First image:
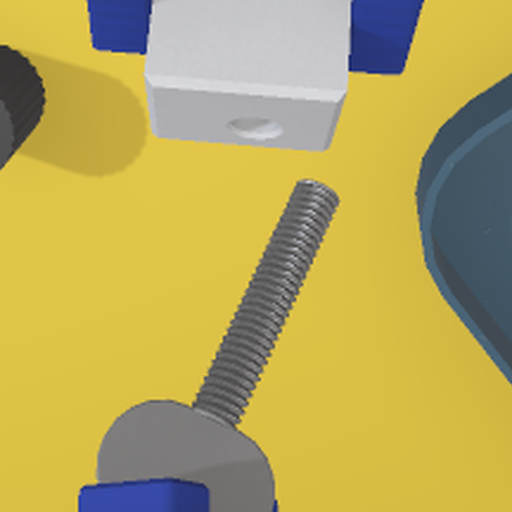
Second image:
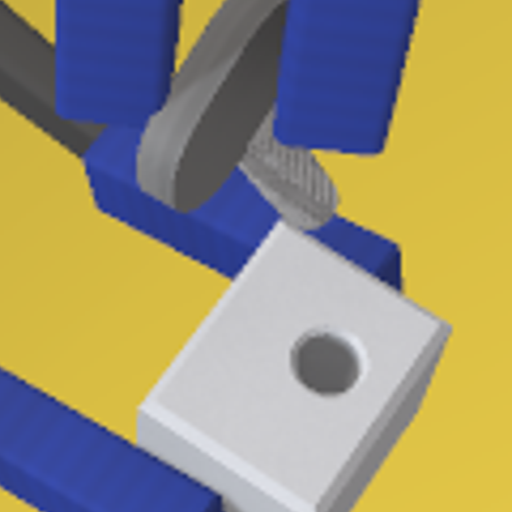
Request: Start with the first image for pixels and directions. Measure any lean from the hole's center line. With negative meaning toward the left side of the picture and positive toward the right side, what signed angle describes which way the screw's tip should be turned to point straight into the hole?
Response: -20°
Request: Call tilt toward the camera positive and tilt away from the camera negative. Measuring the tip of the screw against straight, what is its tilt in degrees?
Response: -7°
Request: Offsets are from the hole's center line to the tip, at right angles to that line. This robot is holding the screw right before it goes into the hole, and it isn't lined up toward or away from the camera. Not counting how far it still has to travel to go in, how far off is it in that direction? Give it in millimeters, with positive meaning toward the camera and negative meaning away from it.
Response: +9 mm
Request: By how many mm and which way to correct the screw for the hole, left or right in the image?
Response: 9 mm left
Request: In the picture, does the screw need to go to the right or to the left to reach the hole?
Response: It needs to go to the left.
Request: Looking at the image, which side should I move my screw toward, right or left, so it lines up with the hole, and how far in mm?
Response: Left, 9 mm
